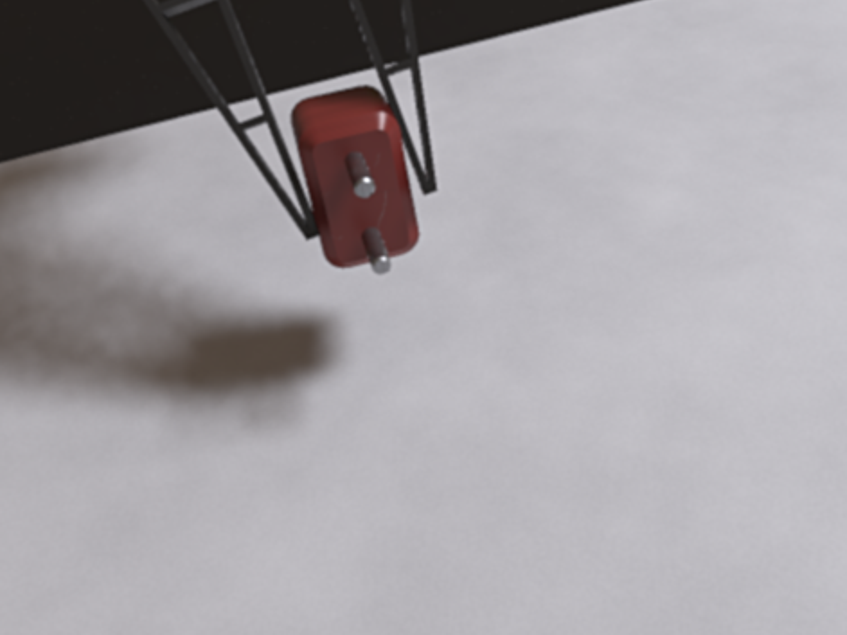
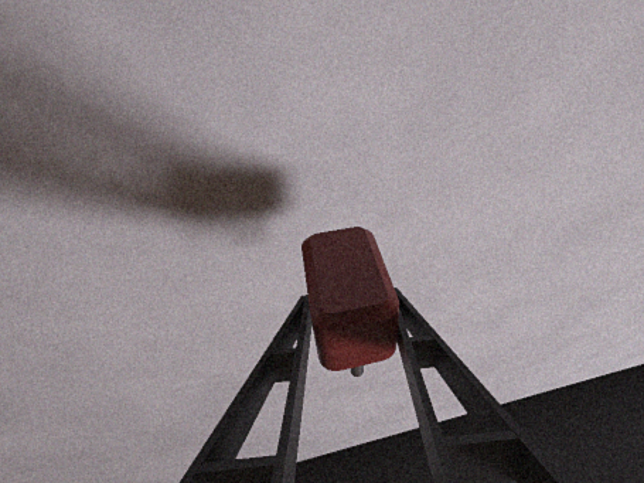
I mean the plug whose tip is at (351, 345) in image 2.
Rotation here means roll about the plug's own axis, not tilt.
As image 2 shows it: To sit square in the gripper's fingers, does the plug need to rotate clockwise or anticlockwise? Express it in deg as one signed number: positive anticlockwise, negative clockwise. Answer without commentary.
-8

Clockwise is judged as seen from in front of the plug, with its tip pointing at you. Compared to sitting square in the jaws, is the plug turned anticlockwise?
No

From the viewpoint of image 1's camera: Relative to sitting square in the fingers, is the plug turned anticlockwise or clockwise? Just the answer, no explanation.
Clockwise

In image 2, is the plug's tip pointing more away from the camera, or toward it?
Away

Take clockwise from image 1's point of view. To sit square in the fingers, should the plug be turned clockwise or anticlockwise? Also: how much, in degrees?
Anticlockwise, 8°
